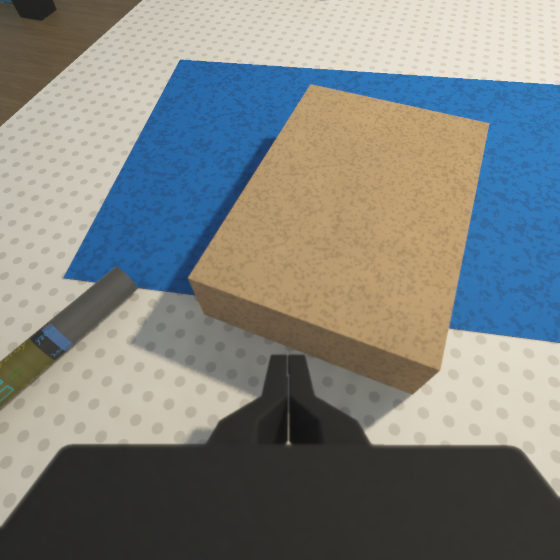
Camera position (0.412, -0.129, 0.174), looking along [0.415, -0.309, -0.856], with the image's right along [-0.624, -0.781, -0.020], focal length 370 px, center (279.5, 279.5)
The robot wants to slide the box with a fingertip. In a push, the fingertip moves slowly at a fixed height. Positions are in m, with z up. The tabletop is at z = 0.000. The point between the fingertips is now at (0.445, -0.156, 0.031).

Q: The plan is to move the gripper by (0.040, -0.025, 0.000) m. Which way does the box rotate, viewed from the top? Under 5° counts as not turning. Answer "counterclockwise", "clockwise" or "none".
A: clockwise
